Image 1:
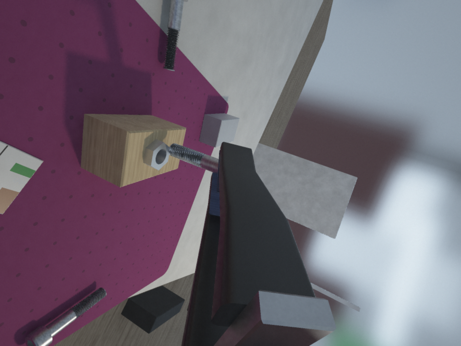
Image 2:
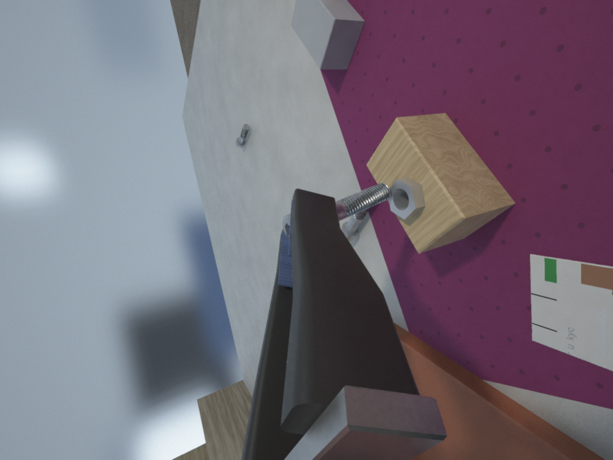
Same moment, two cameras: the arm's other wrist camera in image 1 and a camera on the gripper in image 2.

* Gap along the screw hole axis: 2 mm
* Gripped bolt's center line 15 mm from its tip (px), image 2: (363, 200)
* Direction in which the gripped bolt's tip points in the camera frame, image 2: [0.84, -0.37, 0.40]
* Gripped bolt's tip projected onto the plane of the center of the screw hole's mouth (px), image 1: (170, 148)
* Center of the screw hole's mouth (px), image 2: (400, 199)
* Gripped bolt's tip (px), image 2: (384, 191)

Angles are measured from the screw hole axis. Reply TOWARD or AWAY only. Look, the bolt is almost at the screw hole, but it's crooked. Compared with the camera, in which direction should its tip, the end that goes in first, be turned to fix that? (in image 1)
TOWARD

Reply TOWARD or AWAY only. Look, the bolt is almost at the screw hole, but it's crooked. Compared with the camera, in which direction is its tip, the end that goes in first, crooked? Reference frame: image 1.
AWAY
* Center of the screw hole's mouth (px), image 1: (161, 156)
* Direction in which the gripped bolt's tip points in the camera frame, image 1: [-0.84, -0.32, 0.44]
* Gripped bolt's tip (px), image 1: (172, 149)

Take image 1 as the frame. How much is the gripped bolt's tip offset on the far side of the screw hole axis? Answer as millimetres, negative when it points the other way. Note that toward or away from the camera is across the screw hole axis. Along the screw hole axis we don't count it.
7
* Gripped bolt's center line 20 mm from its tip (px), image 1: (194, 157)
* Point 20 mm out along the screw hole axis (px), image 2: (369, 206)
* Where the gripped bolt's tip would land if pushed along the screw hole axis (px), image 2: (387, 190)
